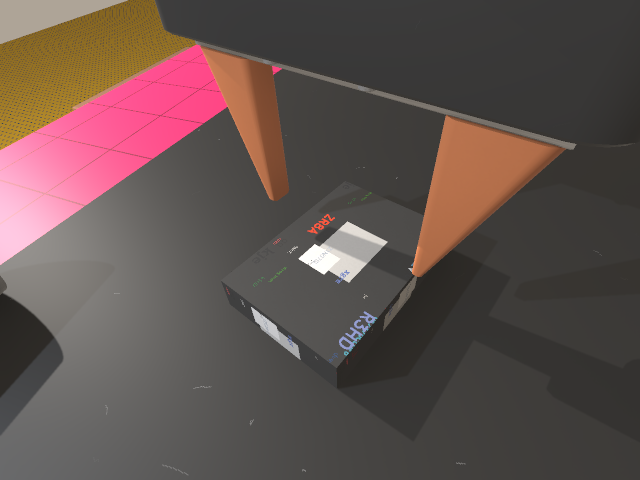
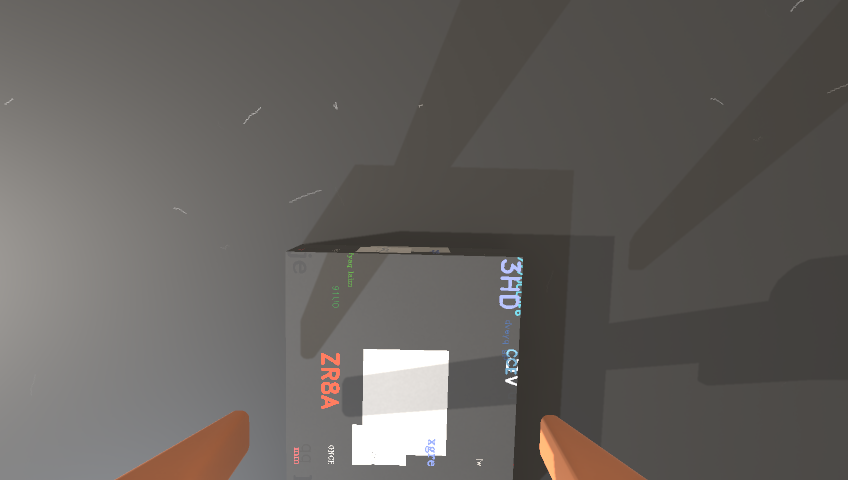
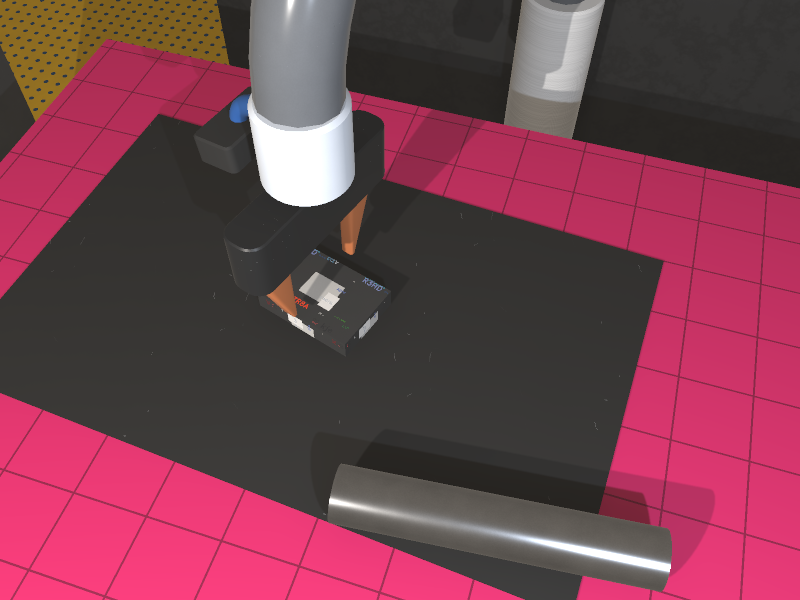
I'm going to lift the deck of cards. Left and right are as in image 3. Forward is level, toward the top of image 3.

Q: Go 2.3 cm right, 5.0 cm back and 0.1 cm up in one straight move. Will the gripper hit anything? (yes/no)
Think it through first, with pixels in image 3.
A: Path of the gripper's tip: [320, 281] to [346, 333]
Height above the table: 3.1 cm to 3.1 cm
Nothing is in the way.
Answer: no
